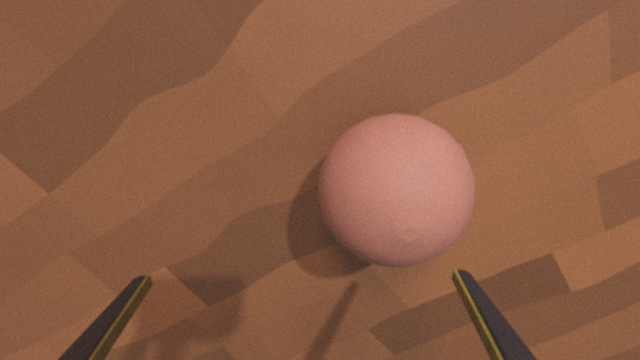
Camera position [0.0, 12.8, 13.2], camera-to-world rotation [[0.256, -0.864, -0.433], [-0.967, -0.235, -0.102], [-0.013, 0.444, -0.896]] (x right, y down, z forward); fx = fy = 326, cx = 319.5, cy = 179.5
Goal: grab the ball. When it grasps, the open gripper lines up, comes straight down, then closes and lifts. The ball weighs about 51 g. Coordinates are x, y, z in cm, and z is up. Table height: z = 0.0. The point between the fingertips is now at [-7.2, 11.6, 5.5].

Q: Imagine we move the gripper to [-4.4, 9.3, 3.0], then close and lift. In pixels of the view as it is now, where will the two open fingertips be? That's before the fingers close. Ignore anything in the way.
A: [255, 184] and [525, 177]

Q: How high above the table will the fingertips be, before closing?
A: 3.0 cm

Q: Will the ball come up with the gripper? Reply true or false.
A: true

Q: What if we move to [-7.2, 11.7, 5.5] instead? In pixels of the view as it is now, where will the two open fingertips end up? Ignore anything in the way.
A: [149, 278] and [450, 273]
